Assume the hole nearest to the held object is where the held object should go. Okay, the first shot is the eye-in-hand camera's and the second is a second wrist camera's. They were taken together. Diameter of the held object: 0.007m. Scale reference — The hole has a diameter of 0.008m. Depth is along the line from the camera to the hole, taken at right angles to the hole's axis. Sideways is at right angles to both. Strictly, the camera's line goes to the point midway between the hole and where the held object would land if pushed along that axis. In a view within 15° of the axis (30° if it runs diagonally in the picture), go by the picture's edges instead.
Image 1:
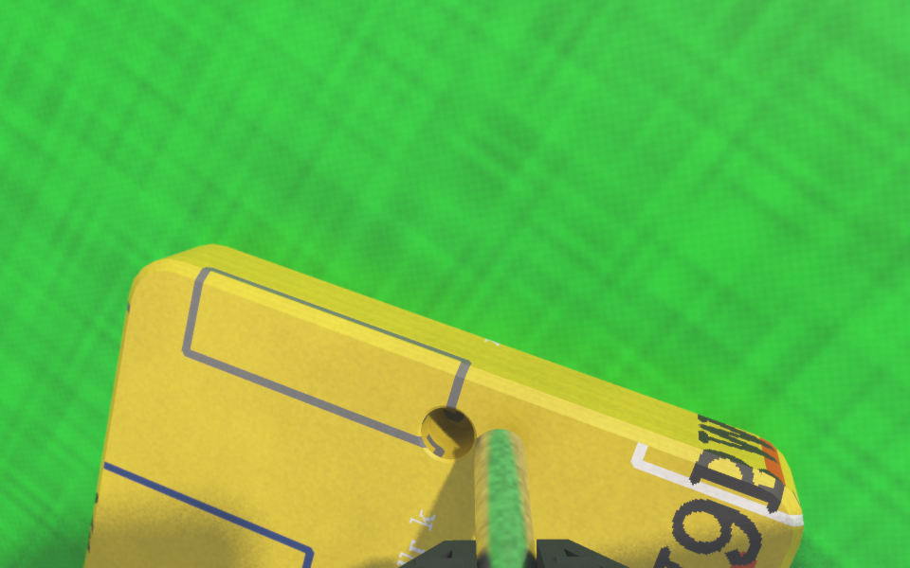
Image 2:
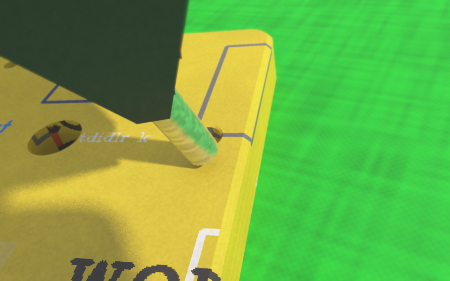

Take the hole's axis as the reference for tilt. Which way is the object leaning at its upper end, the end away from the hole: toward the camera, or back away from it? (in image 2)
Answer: Toward the camera

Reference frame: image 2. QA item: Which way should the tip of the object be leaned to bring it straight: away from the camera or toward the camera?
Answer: The tip should be leaned 13° toward the camera.

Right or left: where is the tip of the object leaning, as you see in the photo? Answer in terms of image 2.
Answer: right

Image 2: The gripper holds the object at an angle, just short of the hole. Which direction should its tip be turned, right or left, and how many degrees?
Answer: Left, 16 degrees

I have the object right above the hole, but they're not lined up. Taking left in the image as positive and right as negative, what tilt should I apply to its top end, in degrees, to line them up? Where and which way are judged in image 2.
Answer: -16°

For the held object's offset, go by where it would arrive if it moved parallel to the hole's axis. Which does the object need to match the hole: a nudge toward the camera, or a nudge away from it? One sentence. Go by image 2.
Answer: It needs a nudge away from the camera.
